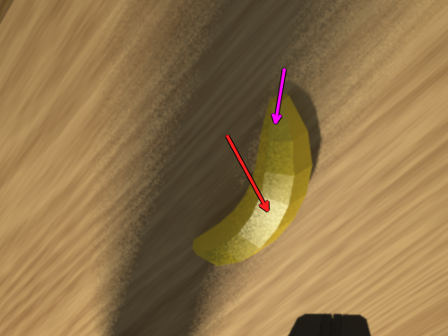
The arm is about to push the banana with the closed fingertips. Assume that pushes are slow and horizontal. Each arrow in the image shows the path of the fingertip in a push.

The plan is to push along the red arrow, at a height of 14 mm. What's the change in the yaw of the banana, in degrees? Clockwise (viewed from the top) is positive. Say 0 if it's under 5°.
21
